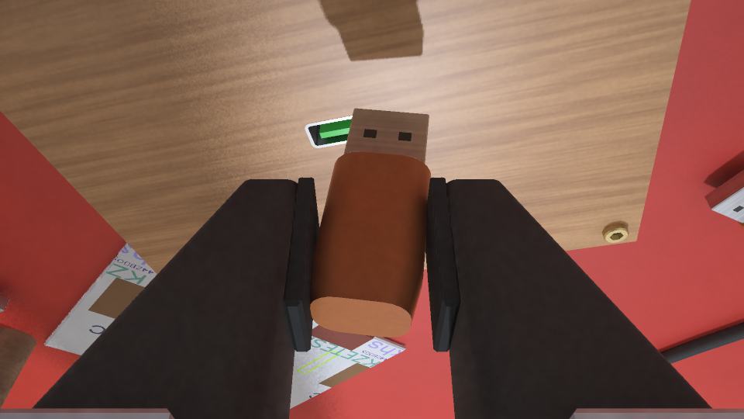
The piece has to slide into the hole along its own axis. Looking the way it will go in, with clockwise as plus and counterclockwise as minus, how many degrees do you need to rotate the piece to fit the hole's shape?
-13°
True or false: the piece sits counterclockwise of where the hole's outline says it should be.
False.
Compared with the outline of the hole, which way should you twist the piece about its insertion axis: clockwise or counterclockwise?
Twist it counterclockwise.
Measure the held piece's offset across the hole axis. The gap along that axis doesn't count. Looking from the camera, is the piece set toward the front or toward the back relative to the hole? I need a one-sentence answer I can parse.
It is set toward the front.
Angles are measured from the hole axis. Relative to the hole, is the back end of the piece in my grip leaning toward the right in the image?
No
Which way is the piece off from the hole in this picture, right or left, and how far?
Right, 8 mm
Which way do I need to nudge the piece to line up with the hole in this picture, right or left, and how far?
Left, 8 mm
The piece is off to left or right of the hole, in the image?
Right
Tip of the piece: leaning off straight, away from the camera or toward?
Toward
